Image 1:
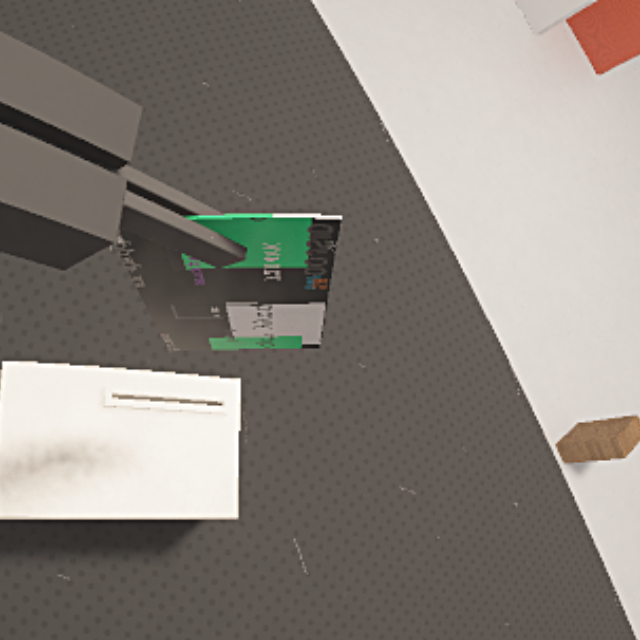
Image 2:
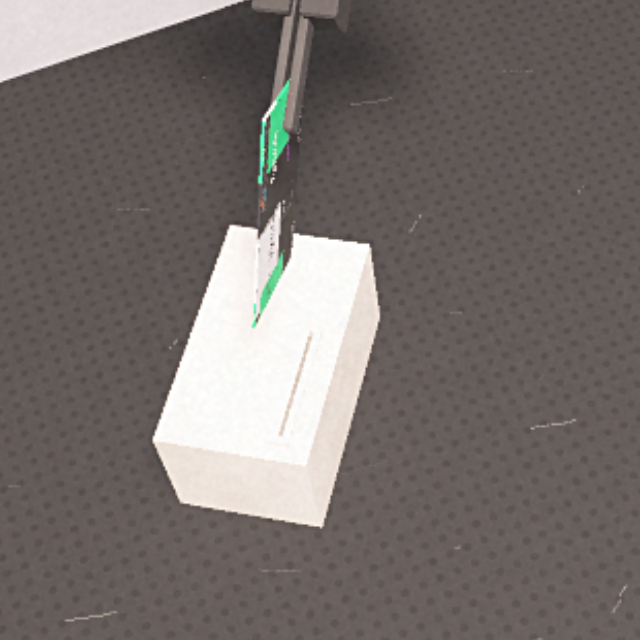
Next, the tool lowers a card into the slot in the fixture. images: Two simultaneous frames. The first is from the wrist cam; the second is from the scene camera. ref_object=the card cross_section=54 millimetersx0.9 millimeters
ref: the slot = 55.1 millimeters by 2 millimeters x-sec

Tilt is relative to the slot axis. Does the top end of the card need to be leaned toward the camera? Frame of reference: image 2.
Yes
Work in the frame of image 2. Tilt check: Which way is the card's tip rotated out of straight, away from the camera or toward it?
The tip is rotated 20° toward the camera.
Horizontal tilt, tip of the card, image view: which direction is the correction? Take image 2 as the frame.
Right
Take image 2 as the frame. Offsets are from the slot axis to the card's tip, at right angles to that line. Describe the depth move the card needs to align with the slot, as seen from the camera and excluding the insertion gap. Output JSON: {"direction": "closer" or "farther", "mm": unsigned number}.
{"direction": "farther", "mm": 9.8}
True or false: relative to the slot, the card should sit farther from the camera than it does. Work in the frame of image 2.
True
